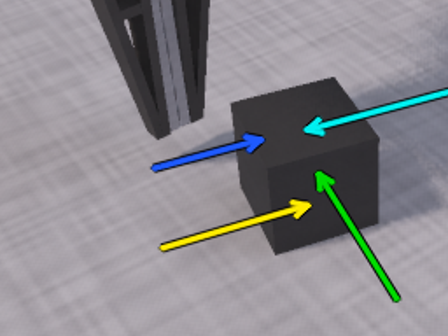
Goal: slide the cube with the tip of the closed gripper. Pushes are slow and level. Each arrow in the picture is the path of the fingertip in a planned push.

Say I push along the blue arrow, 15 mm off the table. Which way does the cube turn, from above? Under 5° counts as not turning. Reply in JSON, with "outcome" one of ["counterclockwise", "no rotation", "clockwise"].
{"outcome": "clockwise"}
